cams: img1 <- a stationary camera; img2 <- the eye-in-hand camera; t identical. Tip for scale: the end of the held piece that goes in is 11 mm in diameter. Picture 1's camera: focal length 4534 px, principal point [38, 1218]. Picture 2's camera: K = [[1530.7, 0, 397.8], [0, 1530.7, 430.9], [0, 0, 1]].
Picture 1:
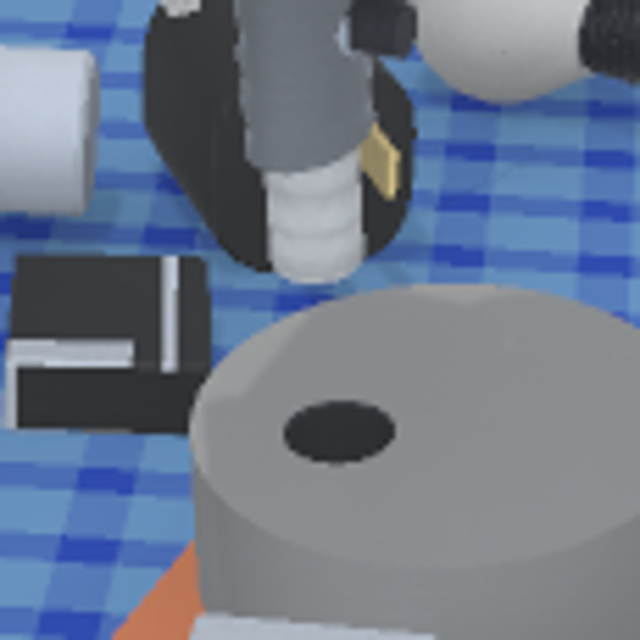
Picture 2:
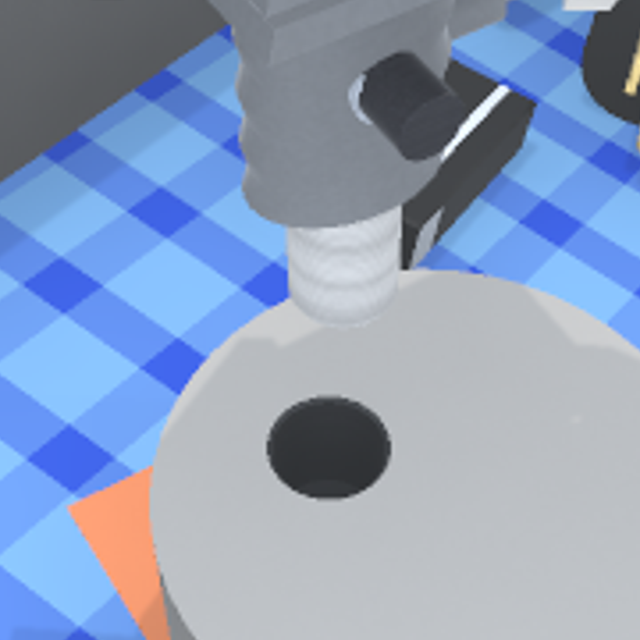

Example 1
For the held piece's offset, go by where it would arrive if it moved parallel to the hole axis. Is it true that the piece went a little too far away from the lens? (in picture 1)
Yes

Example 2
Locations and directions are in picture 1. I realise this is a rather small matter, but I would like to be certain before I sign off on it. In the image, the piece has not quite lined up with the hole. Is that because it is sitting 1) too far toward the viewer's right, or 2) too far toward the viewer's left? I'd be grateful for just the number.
2

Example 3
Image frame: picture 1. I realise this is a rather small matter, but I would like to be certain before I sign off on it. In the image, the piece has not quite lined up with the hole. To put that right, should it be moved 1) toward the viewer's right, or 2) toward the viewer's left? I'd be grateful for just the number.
1

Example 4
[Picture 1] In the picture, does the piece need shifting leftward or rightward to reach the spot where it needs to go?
It needs shifting rightward.

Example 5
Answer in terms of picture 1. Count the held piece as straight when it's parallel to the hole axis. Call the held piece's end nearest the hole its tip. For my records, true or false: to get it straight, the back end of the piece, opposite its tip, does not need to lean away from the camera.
True

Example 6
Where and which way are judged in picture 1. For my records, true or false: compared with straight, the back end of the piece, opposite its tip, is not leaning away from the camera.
False

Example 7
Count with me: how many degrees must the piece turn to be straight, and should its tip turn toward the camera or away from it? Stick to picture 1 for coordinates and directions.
2 degrees, away from the camera.

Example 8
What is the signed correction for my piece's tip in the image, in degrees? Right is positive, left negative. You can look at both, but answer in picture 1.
-2°
